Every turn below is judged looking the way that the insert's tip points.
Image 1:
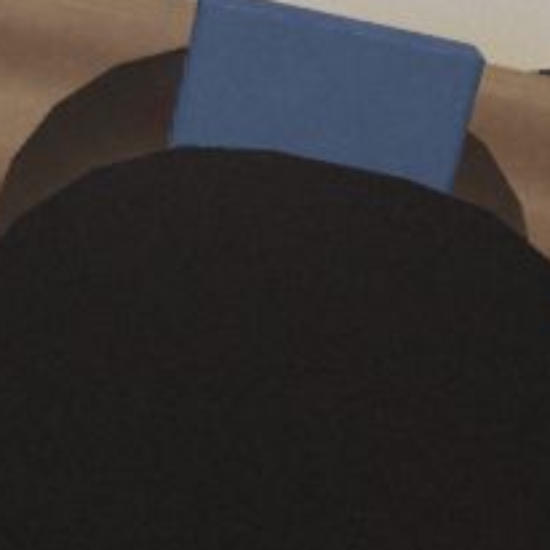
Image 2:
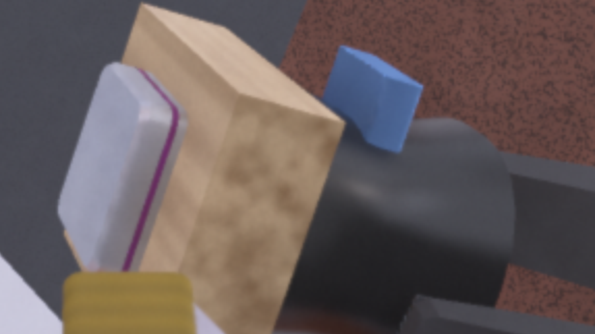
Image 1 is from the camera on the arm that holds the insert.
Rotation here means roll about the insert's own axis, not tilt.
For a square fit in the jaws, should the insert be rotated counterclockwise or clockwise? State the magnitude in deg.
13.4 deg counterclockwise
